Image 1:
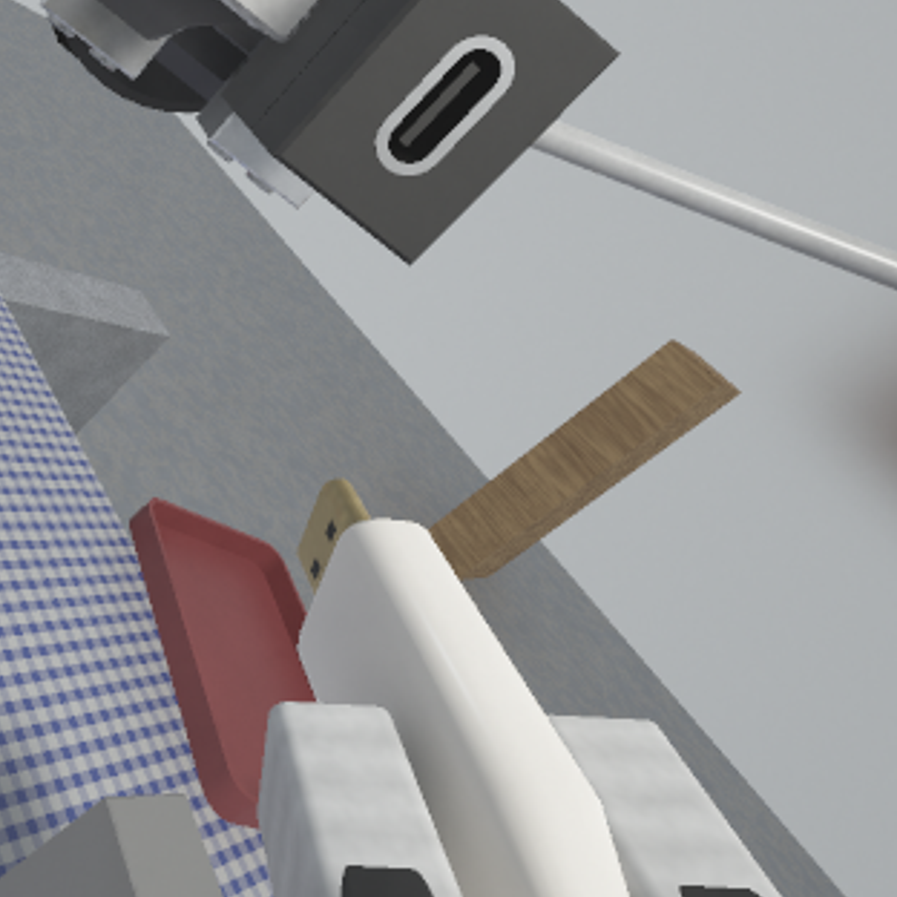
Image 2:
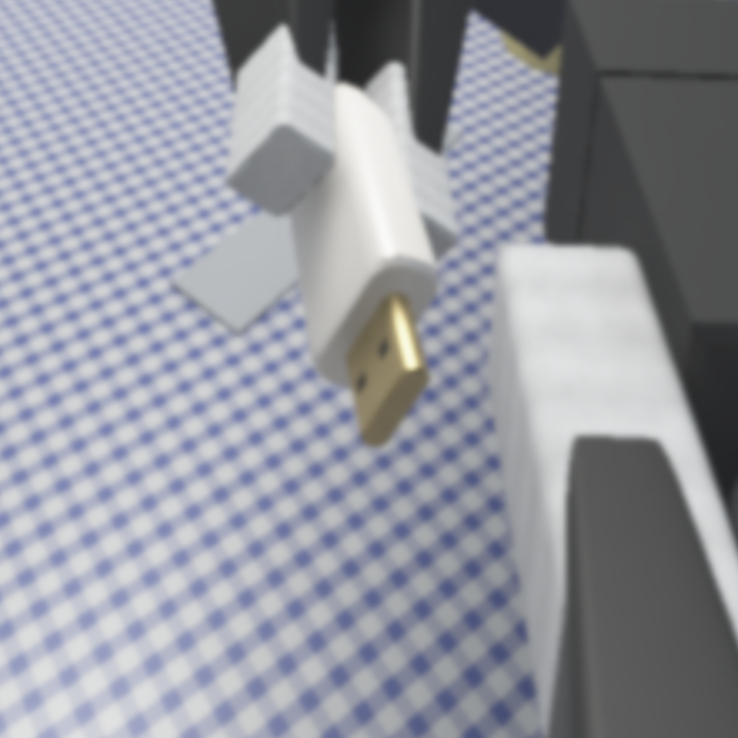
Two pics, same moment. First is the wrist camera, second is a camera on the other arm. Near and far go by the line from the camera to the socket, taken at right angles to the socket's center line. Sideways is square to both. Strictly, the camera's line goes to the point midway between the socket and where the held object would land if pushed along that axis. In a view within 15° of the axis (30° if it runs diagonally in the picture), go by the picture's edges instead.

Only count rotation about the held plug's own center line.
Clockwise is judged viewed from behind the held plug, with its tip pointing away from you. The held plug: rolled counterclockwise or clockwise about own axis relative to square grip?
clockwise

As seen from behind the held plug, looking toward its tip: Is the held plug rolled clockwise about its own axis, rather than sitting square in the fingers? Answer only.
yes

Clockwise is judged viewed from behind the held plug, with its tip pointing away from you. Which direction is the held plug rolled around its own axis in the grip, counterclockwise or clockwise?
clockwise

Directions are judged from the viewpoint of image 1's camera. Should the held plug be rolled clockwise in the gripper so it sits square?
no
